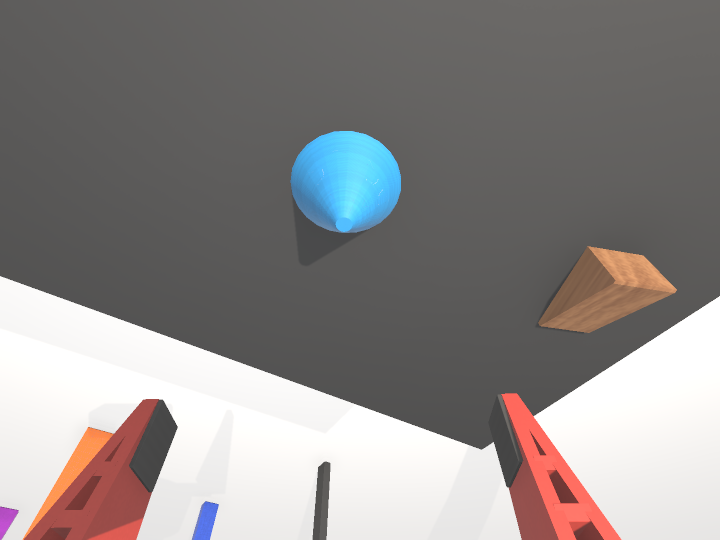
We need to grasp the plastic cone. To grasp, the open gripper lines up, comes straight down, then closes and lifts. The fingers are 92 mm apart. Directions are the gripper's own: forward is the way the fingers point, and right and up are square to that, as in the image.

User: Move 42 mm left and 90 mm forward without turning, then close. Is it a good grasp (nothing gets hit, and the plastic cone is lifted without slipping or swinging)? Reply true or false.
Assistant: false

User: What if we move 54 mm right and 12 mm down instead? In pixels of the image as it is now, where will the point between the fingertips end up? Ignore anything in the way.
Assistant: (512, 430)

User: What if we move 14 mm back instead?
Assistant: (328, 458)
